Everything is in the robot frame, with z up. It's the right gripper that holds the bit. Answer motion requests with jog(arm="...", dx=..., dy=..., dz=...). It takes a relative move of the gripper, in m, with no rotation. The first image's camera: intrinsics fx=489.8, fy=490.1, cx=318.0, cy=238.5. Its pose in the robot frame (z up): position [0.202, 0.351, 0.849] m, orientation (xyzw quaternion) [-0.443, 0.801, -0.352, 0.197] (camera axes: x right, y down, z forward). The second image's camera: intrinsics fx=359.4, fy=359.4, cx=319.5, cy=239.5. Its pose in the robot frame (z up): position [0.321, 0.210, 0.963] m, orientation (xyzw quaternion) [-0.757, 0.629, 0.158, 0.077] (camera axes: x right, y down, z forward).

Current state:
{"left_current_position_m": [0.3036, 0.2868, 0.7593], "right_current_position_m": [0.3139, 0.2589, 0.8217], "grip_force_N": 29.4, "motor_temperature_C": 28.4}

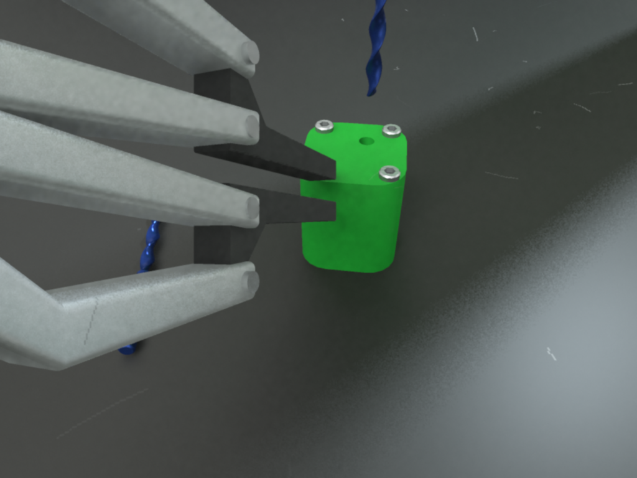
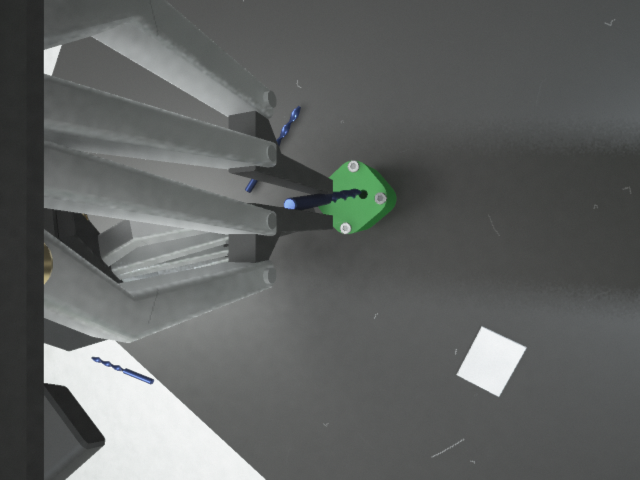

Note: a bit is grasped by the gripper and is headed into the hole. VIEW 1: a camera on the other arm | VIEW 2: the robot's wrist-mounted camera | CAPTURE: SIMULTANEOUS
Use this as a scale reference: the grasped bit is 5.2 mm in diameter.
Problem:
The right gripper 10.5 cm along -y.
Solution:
jog(arm="right", dx=0.0000, dy=-0.1050, dz=0.0000)

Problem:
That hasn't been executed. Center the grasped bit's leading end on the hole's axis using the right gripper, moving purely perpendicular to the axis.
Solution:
jog(arm="right", dx=-0.0002, dy=0.0008, dz=0.0000)
